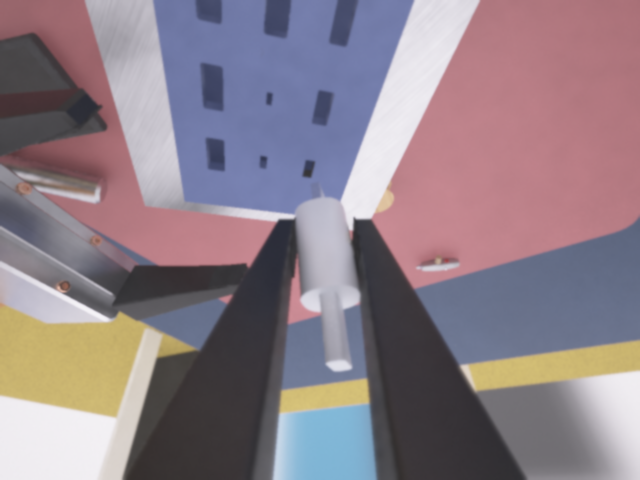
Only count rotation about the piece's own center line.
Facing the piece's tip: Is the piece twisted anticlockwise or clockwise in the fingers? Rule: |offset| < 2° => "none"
clockwise
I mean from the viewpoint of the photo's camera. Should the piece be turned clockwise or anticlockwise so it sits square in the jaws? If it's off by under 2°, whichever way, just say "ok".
clockwise
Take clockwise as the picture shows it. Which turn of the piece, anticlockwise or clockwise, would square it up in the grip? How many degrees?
clockwise, 14°
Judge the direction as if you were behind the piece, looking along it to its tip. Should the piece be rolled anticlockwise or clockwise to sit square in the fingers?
clockwise
